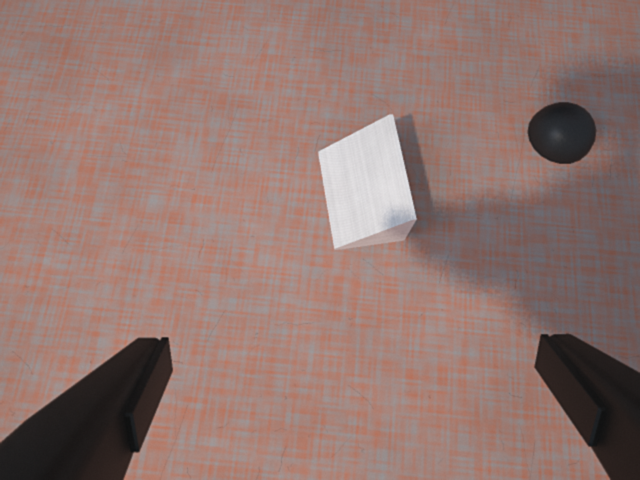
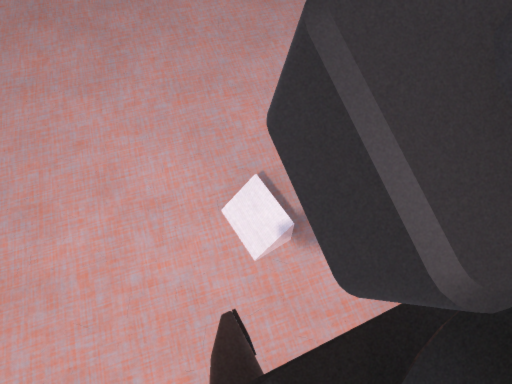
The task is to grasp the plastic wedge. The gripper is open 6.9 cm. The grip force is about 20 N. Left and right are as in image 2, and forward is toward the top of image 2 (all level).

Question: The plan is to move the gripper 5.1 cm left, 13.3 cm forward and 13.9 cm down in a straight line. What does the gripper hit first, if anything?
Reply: Nothing
